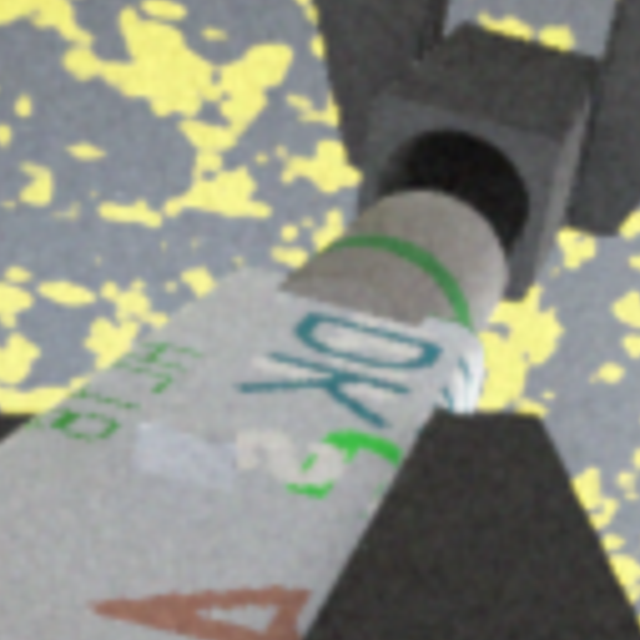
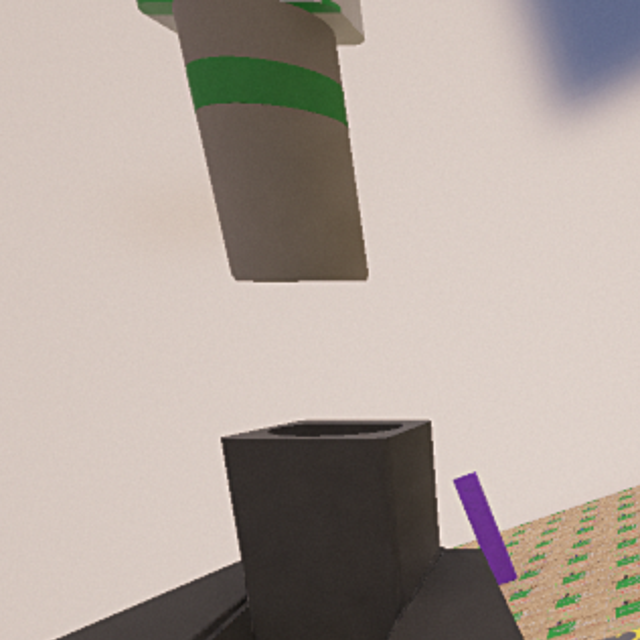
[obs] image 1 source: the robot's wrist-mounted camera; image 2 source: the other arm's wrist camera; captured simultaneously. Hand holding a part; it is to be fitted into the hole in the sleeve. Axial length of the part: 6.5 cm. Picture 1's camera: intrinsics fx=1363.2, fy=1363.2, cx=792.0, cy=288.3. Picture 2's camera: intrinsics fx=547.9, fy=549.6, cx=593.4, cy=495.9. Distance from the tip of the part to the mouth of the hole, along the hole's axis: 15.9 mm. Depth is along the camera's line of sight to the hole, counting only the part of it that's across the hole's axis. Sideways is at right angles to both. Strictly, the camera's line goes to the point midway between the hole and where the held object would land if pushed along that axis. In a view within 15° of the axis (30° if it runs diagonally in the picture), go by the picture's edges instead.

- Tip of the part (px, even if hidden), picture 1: (426,268)
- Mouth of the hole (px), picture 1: (452,203)
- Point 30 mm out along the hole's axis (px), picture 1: (351,342)
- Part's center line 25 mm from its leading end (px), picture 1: (334,374)
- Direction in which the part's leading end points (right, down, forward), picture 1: [-0.02, -0.29, 0.96]
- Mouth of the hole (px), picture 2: (338,427)
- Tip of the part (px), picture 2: (304,281)
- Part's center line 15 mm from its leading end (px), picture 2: (275,117)
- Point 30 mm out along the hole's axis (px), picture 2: (305,135)
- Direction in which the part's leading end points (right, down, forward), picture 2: [0.00, 0.93, 0.36]
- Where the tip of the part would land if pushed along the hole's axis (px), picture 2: (322,428)
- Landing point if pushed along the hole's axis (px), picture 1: (471,202)

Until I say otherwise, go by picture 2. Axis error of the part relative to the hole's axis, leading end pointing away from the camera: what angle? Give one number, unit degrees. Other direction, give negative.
+6

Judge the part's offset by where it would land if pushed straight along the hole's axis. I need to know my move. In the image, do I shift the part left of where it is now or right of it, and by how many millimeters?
Right of it, 1.7 mm

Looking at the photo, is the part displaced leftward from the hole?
Yes

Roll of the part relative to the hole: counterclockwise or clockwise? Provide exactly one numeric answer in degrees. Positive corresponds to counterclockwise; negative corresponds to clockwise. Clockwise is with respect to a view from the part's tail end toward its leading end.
-1

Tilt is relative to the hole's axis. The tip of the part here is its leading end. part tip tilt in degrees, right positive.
3

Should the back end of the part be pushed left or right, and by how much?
Right, 3°

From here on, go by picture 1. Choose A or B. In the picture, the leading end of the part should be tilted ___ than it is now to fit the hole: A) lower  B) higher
B

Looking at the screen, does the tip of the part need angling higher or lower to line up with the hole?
Higher
